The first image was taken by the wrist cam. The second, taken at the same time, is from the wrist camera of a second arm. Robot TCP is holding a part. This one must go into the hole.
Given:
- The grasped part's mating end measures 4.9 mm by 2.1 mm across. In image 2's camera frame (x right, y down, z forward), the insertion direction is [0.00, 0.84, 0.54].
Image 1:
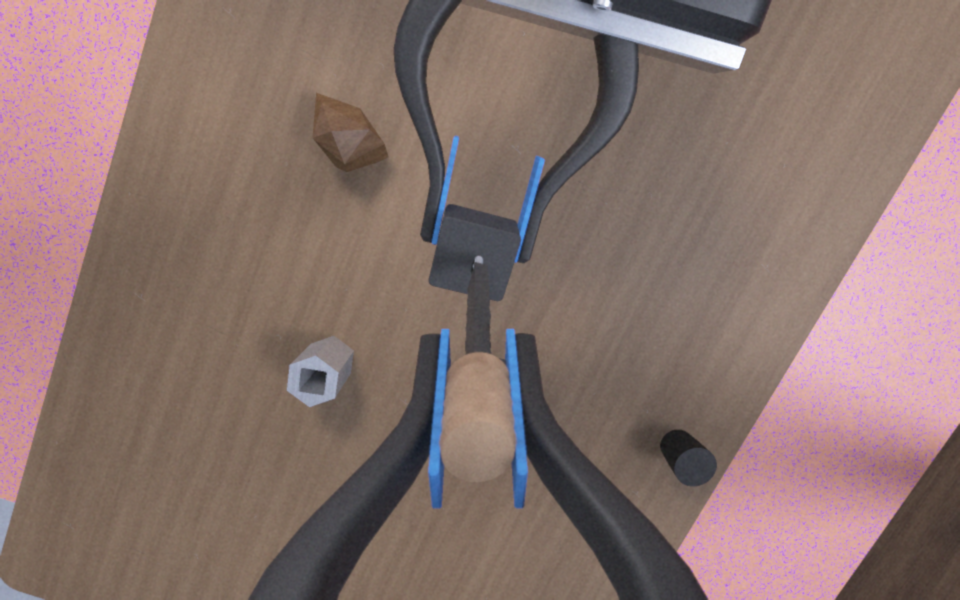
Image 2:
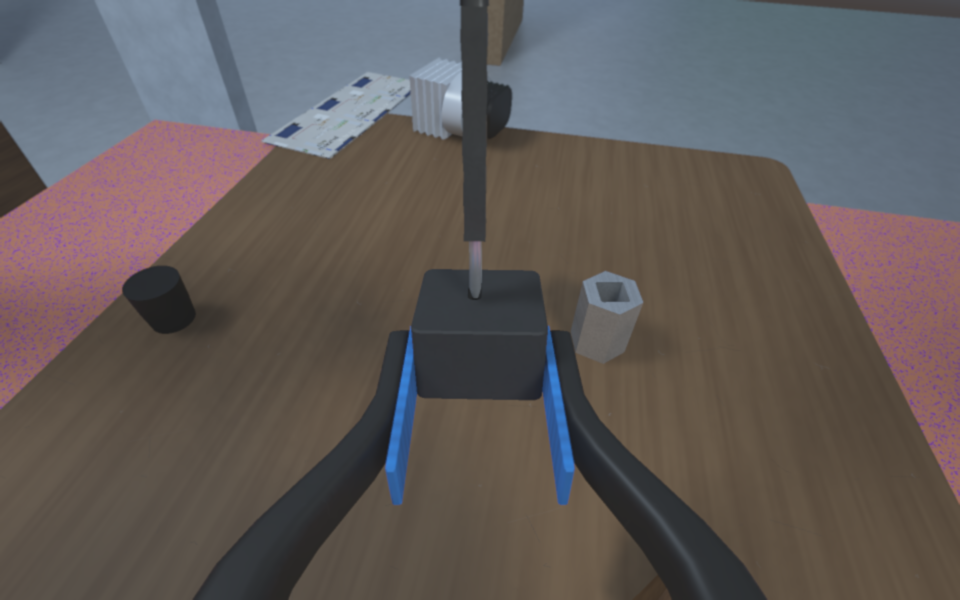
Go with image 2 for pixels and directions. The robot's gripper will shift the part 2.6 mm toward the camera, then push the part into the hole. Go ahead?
No. That move goes the wrong way. Shift the part 2.6 mm away from the camera. Then guide it straight in.
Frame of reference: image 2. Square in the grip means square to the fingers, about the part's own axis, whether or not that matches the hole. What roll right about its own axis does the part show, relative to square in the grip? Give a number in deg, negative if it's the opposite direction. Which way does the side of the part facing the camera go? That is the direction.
-14.8
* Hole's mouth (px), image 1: [476, 267]
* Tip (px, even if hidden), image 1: [477, 260]
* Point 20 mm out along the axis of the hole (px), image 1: [476, 293]
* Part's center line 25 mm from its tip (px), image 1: [477, 294]
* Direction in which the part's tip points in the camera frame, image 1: [0.00, -0.43, 0.90]
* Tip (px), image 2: [475, 294]
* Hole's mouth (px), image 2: [474, 292]
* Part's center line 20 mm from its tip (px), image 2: [475, 195]
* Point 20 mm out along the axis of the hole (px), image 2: [474, 196]
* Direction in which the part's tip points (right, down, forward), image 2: [0.00, 0.84, 0.54]
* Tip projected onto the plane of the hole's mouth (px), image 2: [475, 299]
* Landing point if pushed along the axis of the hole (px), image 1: [477, 259]
